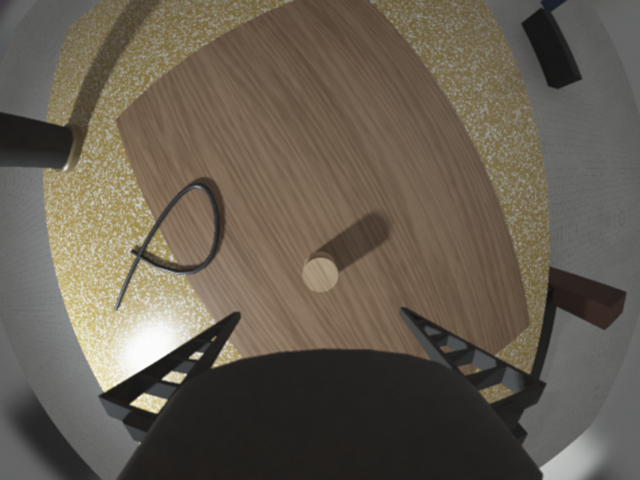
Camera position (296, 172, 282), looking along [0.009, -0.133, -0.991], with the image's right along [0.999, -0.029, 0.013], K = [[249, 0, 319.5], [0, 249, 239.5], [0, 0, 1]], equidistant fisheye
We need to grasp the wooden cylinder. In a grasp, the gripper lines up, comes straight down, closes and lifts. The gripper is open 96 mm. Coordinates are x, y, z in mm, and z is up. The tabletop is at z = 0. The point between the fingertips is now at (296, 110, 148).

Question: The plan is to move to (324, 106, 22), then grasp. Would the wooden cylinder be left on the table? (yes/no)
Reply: no

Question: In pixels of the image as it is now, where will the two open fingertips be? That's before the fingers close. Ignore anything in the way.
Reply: (299, 269) and (387, 266)
